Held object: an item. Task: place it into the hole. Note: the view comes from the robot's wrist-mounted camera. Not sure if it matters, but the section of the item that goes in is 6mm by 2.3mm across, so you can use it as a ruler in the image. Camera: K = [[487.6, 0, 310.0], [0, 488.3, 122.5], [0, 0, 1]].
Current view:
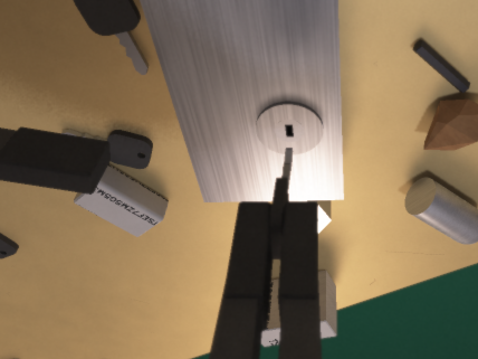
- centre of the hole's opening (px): (289, 130)
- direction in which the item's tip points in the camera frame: [0.06, -0.62, 0.78]
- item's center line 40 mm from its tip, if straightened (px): (281, 244)
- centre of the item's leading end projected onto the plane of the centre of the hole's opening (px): (292, 113)
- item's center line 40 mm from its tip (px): (277, 240)

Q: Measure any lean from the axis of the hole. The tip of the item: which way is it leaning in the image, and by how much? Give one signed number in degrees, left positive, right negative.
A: -2°

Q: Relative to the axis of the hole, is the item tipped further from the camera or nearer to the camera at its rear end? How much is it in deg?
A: nearer, 2°
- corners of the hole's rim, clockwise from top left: (284, 124), (292, 124), (293, 136), (286, 137)
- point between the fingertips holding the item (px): (279, 220)

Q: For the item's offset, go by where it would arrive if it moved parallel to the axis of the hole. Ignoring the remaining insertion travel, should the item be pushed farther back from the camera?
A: Yes.

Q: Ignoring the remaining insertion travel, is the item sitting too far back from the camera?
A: No.
